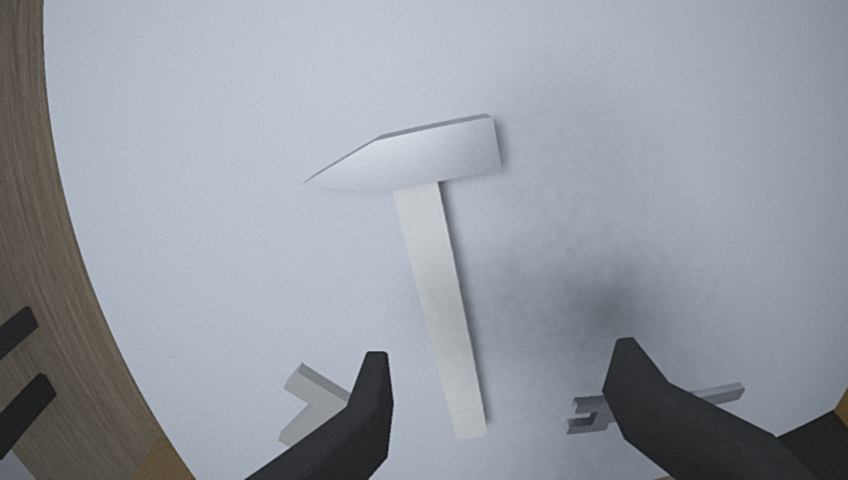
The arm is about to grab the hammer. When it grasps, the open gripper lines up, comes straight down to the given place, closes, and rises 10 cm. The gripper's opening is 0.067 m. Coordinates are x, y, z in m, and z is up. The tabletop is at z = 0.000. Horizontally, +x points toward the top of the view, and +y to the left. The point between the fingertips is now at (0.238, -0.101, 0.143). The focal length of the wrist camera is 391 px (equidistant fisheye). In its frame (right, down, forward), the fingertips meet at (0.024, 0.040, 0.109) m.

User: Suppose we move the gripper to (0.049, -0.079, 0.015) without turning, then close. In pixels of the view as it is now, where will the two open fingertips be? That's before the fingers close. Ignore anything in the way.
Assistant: (389, 437) and (468, 436)

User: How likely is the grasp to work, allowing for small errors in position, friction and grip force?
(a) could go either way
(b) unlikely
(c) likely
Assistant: b
